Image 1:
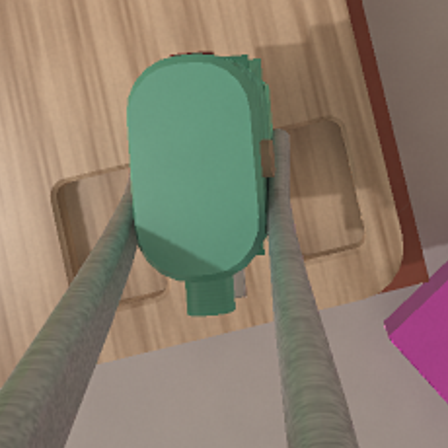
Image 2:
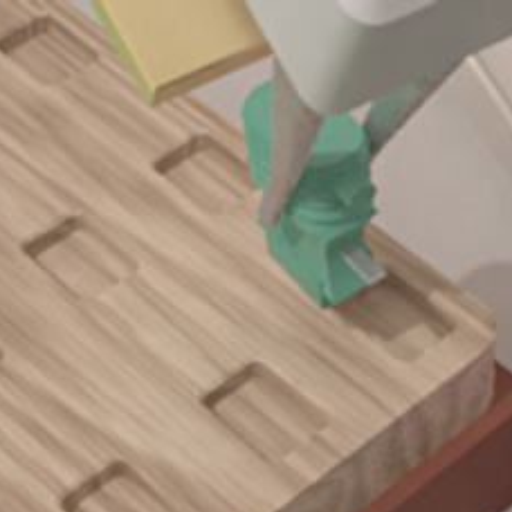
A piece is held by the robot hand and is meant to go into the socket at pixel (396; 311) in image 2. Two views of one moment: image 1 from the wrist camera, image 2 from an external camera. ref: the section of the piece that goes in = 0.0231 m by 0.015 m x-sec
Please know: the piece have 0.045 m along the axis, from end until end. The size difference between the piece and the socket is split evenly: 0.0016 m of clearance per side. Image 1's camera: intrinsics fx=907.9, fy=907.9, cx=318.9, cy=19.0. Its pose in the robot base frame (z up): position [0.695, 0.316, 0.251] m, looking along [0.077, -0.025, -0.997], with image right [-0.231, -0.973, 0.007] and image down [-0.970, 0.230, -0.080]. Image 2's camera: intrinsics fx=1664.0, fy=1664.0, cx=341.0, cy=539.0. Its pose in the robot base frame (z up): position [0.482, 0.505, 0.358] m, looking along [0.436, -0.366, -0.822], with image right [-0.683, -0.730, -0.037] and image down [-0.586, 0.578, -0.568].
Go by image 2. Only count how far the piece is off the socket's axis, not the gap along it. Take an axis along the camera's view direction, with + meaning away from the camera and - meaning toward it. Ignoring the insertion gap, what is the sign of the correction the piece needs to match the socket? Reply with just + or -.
-
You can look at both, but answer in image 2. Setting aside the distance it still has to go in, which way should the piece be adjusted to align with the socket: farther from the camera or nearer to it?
Nearer
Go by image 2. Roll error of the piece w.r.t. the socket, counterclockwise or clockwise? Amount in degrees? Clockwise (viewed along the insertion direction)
8° clockwise
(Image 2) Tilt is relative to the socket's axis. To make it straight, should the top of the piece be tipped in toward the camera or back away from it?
It should be tipped 2 degrees back away from the camera.
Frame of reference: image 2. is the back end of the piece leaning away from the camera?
no
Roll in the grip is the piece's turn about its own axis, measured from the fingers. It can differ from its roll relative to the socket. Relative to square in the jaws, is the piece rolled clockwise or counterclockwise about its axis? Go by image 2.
Counterclockwise
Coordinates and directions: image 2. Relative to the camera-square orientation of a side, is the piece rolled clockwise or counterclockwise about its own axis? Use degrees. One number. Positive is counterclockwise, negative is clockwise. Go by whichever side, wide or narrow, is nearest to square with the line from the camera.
29
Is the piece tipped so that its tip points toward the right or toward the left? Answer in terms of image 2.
Its tip points toward the right.
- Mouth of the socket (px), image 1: (309, 192)
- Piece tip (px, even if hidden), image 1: (234, 146)
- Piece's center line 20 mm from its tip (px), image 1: (219, 154)
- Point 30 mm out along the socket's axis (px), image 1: (309, 211)
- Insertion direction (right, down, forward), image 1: [-0.01, 0.08, 1.00]
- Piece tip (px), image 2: (320, 268)
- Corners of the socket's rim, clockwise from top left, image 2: (330, 302), (385, 262), (463, 320), (407, 362)
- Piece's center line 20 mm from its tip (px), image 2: (313, 206)
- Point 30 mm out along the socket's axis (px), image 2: (394, 219)
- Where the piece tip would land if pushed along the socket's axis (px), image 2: (323, 308)
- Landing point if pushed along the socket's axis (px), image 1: (240, 142)
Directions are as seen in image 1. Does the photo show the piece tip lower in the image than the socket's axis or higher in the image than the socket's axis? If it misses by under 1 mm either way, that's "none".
Higher
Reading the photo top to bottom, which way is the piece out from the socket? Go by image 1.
Toward the top
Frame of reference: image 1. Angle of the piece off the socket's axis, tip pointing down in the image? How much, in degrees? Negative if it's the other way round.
0
